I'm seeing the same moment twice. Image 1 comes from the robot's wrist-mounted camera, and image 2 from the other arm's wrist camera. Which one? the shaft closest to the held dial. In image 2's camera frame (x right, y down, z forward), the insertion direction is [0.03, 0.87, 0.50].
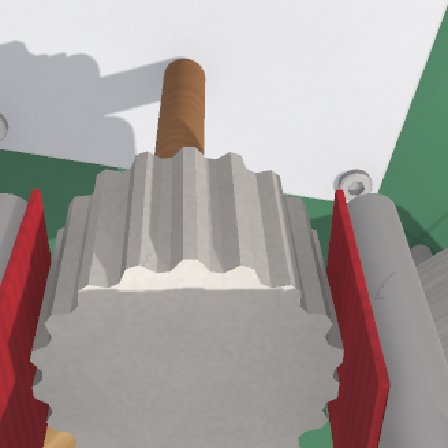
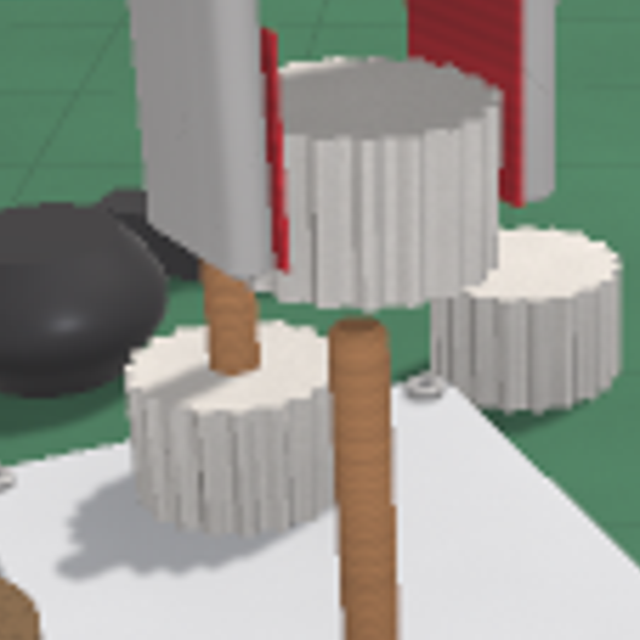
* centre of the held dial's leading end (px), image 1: (187, 260)
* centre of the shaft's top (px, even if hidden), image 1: (174, 231)
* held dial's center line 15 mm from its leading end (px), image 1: (188, 346)
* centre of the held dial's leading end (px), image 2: (363, 258)
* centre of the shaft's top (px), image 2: (357, 324)
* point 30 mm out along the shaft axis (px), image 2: (346, 87)
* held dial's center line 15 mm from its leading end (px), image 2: (362, 139)
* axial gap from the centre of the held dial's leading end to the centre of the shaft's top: 7.7 mm
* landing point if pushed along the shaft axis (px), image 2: (366, 317)
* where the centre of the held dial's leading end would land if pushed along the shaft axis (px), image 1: (189, 223)

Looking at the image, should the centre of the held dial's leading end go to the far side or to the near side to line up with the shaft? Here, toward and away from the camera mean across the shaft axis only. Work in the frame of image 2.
near side

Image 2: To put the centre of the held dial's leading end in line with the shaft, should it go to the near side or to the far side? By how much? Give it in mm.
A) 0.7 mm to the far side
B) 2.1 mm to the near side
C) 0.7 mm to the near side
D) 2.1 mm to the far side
B

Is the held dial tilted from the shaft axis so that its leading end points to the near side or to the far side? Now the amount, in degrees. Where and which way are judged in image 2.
near side, 1 deg

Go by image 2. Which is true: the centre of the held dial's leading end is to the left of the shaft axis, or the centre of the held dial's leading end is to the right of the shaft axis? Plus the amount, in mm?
right, 1.1 mm

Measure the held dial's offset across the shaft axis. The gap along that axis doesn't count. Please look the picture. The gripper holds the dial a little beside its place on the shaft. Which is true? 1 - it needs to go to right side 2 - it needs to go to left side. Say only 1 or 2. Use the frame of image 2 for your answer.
2

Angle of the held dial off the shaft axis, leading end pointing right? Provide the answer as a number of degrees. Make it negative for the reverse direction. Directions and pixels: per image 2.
-1
